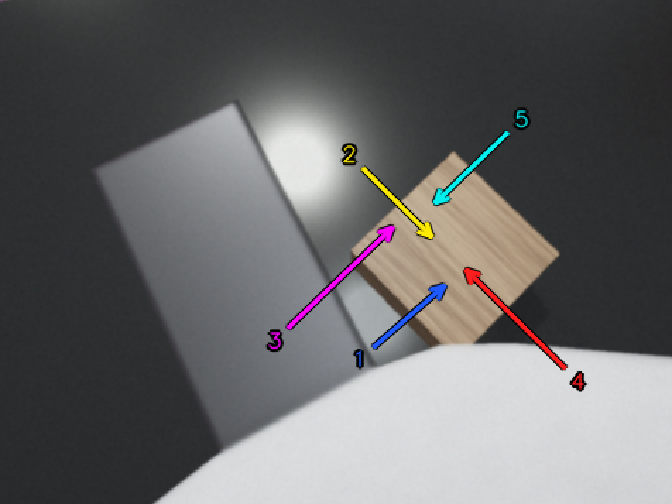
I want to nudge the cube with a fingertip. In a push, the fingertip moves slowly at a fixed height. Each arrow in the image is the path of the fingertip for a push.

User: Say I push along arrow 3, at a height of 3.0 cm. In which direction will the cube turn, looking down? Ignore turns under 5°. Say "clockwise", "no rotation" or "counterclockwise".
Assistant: clockwise
